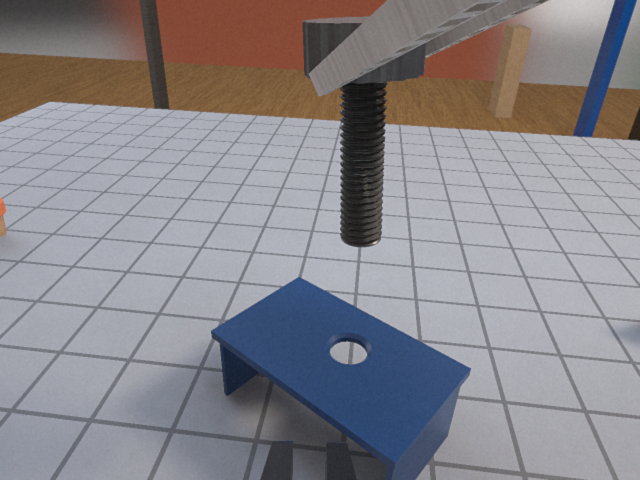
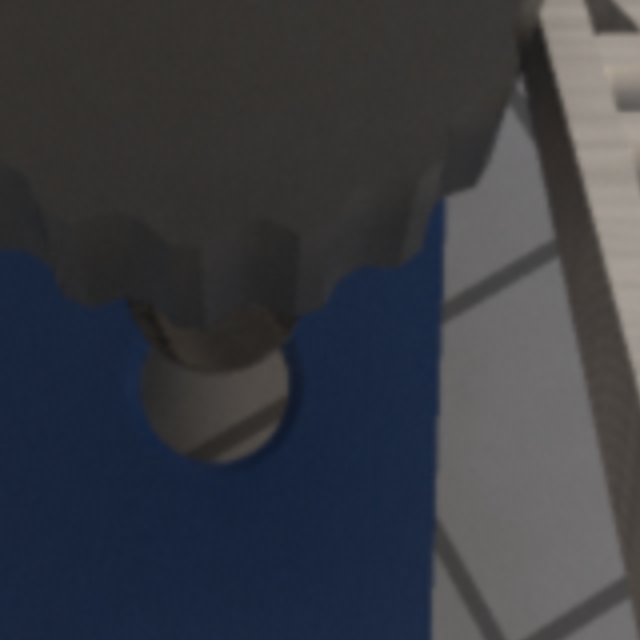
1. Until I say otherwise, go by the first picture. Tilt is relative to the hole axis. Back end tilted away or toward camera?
away
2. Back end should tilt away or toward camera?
toward
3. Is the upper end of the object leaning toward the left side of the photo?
Yes
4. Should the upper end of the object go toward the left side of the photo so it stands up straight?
No
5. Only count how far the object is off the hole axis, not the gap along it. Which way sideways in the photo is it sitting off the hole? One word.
right
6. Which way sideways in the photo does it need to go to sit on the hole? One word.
left
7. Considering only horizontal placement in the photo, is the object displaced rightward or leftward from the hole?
It's displaced rightward.
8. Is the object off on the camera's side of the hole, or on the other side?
the other side
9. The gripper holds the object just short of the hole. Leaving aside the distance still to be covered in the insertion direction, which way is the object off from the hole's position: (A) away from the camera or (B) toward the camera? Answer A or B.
A
